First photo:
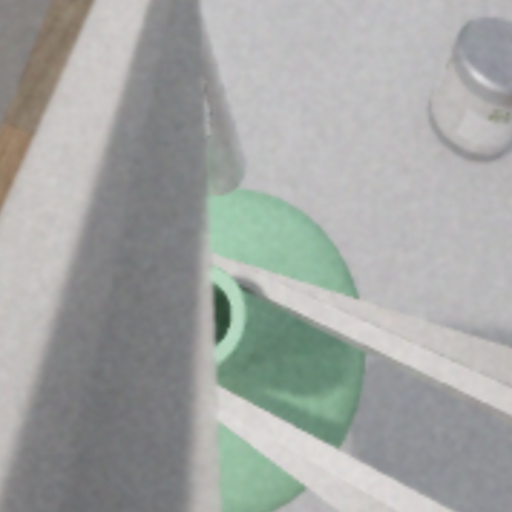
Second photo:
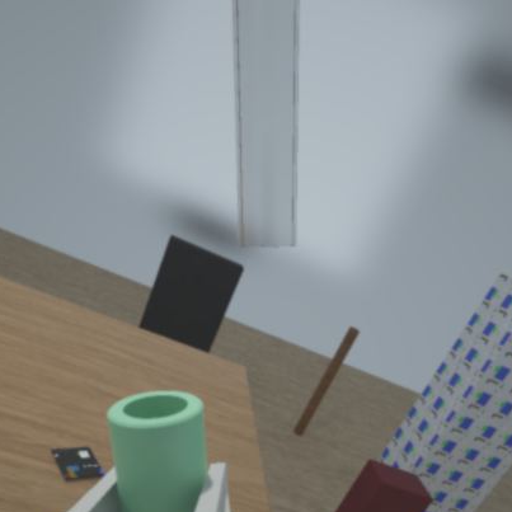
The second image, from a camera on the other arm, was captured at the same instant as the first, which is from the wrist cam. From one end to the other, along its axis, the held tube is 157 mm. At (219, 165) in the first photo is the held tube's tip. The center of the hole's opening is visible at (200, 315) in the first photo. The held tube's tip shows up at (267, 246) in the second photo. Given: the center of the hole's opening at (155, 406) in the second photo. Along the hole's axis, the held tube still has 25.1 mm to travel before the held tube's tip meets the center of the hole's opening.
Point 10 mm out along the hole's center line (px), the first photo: (194, 309)
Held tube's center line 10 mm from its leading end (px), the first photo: (214, 151)
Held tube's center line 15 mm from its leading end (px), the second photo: (266, 137)
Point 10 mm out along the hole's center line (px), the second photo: (149, 348)
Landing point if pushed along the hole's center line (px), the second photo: (269, 397)
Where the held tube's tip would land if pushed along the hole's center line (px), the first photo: (231, 195)
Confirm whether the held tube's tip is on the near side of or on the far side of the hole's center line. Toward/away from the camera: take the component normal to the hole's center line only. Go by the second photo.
Far side
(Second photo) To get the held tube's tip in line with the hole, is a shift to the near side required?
Yes
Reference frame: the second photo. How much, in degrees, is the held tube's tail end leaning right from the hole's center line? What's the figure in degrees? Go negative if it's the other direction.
0
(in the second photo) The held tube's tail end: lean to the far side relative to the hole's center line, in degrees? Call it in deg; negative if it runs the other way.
0
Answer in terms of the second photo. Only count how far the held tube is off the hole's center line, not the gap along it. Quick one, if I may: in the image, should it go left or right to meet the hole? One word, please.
left
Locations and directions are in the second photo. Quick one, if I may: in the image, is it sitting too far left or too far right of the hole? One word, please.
right
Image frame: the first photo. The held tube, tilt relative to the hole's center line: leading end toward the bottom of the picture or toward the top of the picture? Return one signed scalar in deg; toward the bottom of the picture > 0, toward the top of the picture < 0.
0
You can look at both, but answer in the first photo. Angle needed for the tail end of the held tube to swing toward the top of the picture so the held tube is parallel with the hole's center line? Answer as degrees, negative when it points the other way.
0
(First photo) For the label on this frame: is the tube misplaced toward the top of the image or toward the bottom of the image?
Top
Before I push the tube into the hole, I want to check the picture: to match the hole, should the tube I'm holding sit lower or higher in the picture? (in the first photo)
lower
